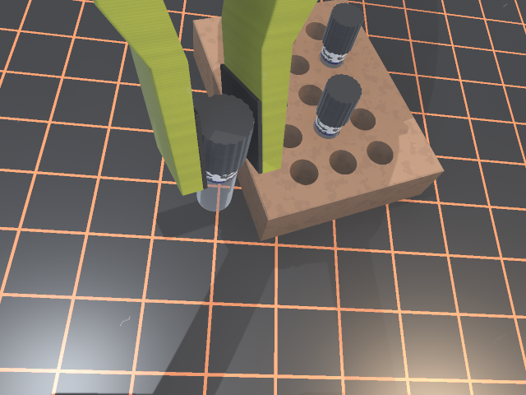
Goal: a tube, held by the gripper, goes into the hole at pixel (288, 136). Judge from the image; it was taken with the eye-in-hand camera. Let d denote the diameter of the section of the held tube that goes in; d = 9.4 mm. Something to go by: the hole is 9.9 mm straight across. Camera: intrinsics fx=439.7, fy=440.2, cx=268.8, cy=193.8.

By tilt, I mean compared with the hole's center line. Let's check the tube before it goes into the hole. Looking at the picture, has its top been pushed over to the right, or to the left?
Right
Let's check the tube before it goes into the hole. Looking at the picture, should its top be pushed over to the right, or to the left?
Left
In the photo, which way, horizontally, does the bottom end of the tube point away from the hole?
Left
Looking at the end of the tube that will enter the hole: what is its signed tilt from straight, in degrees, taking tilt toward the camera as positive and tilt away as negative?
-2°
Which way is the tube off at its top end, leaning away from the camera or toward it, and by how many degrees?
Toward the camera, 2°
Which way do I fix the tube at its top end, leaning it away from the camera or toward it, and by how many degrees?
Away from the camera, 2°
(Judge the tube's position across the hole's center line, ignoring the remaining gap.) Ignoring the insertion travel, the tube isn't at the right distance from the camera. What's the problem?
It's too close to the camera.
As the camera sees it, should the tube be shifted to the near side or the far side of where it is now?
the far side
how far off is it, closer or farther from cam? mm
closer, 37.8 mm
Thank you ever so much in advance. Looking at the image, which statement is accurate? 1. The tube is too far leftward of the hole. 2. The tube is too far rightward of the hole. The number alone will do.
1
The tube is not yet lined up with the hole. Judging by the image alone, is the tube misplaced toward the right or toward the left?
Toward the left
